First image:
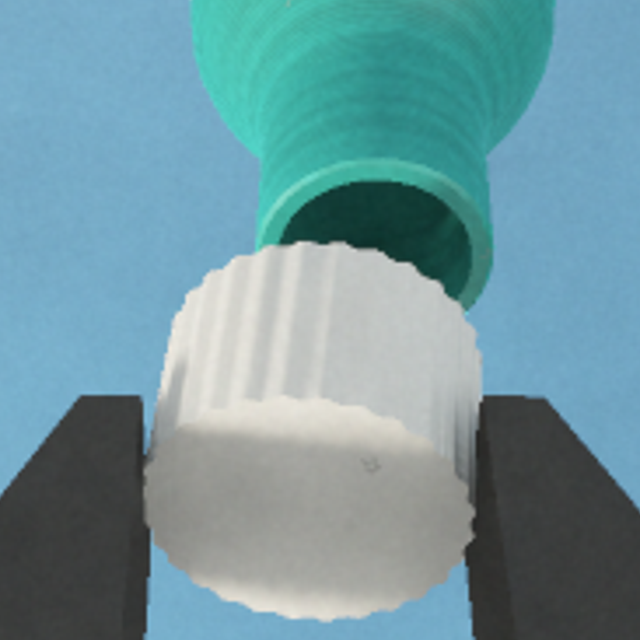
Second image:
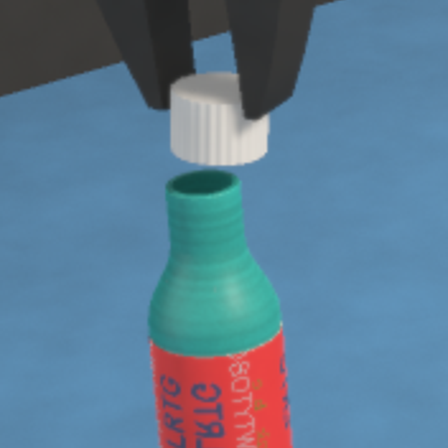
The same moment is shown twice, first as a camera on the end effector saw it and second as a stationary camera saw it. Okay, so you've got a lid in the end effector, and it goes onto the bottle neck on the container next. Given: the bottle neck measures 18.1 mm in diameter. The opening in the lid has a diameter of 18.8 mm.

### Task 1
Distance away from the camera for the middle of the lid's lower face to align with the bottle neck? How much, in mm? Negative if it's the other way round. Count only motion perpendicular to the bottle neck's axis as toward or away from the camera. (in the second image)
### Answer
-0.6
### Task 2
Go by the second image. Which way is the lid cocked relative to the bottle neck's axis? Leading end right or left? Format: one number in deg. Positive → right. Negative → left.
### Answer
-5
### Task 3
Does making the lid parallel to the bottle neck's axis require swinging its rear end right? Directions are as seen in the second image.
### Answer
No
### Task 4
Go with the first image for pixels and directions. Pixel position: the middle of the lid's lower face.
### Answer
[324, 361]
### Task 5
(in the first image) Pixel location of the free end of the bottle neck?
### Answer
[374, 260]
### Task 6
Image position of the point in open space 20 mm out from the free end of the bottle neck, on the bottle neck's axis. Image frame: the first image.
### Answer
[376, 441]
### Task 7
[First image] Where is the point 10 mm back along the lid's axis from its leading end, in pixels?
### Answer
[312, 460]
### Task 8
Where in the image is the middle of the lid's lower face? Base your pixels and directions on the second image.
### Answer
[219, 148]
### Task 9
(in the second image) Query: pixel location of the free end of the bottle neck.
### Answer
[202, 183]
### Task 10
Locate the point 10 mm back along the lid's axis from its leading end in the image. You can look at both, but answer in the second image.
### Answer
[219, 109]
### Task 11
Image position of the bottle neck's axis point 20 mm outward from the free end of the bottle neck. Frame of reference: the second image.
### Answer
[195, 104]
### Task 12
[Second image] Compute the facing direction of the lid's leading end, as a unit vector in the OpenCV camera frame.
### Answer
[-0.01, 0.97, 0.25]
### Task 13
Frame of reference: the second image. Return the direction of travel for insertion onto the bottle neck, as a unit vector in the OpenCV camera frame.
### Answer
[0.09, 0.96, 0.26]
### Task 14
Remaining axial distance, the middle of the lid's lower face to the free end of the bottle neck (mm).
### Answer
8.2 mm
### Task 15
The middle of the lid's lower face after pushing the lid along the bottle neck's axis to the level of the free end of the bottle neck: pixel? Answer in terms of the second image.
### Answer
[221, 180]
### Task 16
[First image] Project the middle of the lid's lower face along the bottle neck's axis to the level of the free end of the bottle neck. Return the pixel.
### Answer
[326, 291]
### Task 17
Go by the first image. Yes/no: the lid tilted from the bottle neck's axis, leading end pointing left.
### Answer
No
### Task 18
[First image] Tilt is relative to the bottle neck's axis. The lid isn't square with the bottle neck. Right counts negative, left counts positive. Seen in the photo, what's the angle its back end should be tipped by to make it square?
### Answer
-4°
